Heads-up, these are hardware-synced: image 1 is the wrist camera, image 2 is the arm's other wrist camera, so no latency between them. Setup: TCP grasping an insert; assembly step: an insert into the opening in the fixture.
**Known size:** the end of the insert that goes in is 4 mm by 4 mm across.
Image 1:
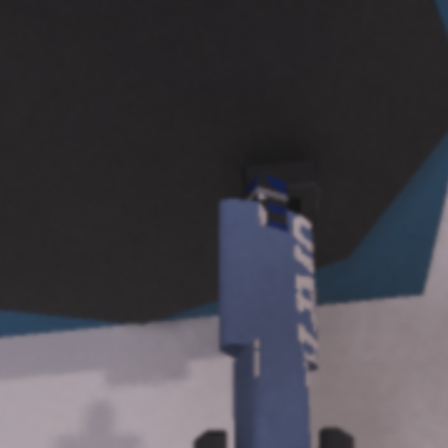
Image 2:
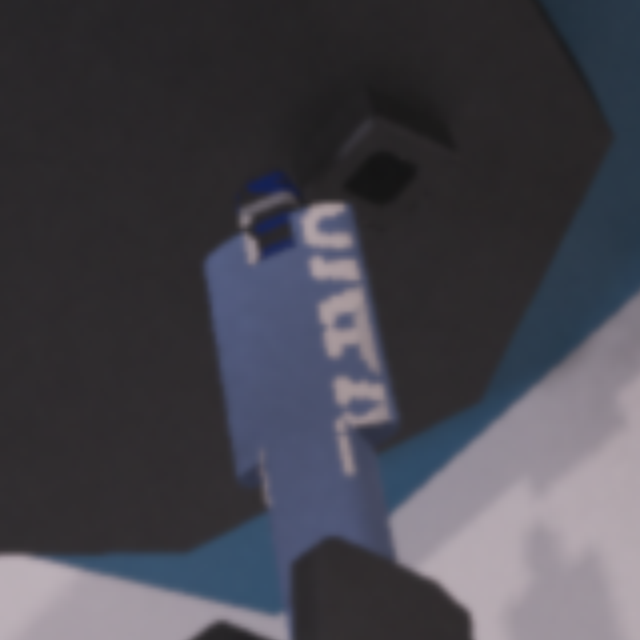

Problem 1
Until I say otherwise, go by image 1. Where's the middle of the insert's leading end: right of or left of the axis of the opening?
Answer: left

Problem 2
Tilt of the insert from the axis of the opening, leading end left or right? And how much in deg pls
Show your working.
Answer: Leading end at (264, 175)
30 mm back along its center line: (271, 412)
If it were straight, that would be at (300, 411)
The difference has a component of 29.1 px left
At about 10.03 px/mm, that's 29.1 / 10.03 = 2.9 mm
Its tail end leans asin(2.9 / 30) = 6° that way, so its leading end points right
=> 6 degrees right

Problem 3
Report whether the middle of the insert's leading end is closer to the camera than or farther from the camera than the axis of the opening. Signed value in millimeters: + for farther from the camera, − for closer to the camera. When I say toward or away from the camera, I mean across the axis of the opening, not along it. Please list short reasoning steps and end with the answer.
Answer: Image 1: leading end at (264, 175), opening at (282, 210)
Image 2: leading end at (266, 177), opening at (381, 179)
Let g be the gap along the axis, d the offset away from image 1's camera, and s the offset to the right in image 1
s ≈ -1.5 mm
In image 1 it looks -4.2 mm out along the axis: 0.81 g + 0.59 d = -4.2
In image 2 it looks -7.6 mm across the axis (right is positive): 0.67 d + 0.74 s = -7.6
Solving: g = 1.9 mm, d = -9.7 mm
=> -9.7

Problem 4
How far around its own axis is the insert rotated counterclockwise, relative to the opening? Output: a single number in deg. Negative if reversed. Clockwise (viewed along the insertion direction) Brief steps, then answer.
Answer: Across its leading end, its midline runs from (256, 173) to (272, 178)
Matched to the opening, that would run from (255, 176) to (273, 175)
So it's rolled about 26° clockwise
=> -26

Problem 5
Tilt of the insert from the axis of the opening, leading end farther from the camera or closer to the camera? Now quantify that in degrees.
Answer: 1 degree farther

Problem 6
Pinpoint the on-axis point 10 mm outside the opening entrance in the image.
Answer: (293, 278)

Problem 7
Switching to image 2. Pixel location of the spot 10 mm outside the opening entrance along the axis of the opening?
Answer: (415, 276)

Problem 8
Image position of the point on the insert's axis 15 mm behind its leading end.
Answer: (297, 345)

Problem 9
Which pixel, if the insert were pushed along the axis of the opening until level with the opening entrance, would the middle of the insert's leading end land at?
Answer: (261, 159)

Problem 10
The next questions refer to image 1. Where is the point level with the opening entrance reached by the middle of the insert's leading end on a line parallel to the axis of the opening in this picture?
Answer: (262, 162)
